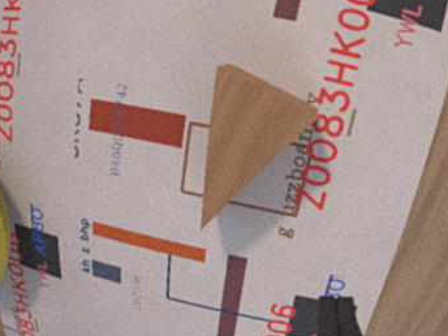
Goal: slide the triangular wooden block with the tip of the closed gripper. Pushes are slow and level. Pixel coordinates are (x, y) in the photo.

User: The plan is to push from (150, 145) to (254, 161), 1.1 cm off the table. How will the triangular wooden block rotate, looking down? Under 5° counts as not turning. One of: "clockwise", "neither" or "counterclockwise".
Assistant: counterclockwise

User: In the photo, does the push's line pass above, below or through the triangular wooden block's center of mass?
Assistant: Below it

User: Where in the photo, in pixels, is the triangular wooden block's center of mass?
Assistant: (247, 134)

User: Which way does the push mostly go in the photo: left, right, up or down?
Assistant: right
